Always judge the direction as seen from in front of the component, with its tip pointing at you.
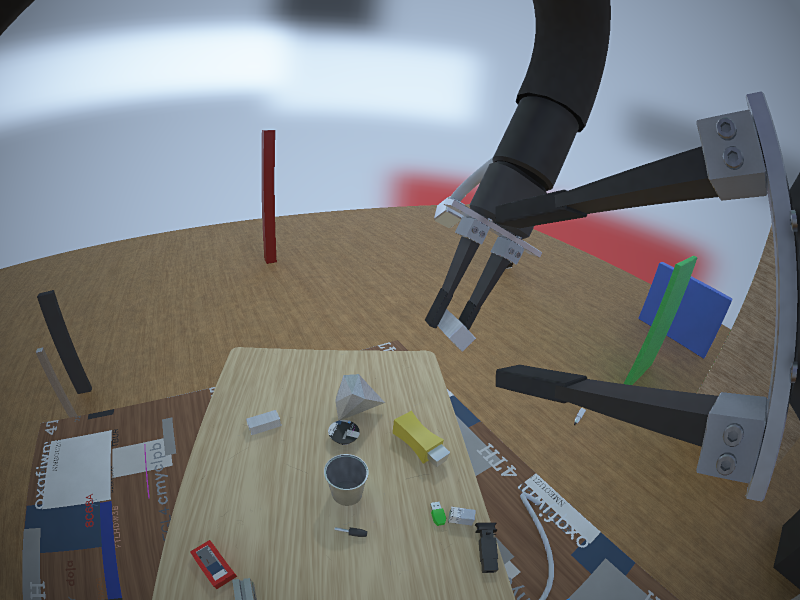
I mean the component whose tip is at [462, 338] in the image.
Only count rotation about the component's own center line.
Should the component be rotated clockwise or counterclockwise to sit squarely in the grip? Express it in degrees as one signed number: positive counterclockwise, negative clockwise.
+20.9
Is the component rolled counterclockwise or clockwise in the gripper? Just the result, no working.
clockwise
